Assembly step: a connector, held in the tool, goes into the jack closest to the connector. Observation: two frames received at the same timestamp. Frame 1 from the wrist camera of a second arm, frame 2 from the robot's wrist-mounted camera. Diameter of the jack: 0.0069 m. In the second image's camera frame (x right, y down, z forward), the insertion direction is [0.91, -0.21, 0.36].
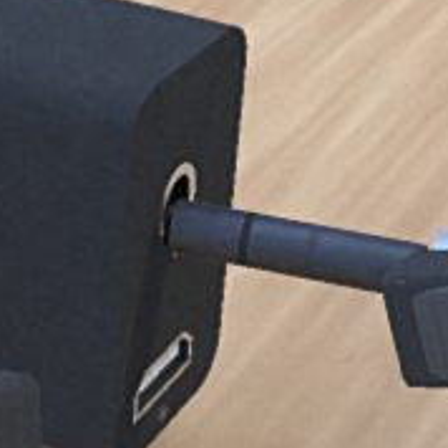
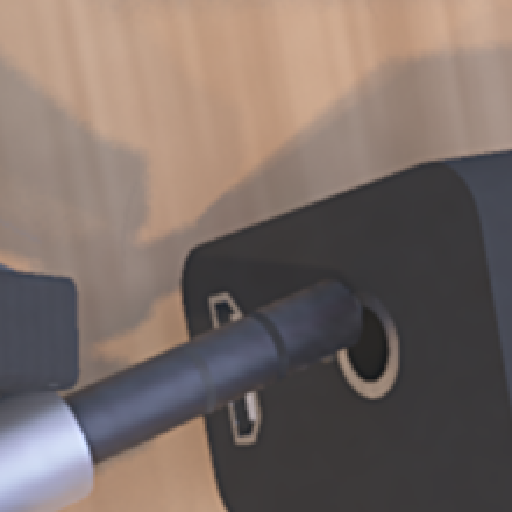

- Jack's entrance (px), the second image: (366,344)
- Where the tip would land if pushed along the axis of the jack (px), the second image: (352,308)
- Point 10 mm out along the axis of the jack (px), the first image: (255,225)
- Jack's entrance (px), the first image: (177,201)

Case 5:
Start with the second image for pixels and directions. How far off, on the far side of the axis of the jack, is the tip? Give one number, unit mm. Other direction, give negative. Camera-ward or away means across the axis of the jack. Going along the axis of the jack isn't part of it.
1.2

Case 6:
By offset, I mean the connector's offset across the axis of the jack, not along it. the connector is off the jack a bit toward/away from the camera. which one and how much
away, 1.2 mm
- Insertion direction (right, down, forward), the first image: [-0.85, -0.26, 0.45]
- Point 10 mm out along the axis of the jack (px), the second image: (269,364)
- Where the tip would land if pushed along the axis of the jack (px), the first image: (163,222)
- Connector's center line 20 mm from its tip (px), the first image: (339,257)
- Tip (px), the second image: (346,309)
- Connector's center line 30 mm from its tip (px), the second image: (59,439)
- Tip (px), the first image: (168,224)
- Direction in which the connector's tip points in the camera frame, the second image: [0.85, -0.41, 0.33]

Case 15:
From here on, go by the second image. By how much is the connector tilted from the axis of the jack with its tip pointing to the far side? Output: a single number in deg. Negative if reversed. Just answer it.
0
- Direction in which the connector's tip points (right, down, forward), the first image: [-0.94, -0.18, 0.28]
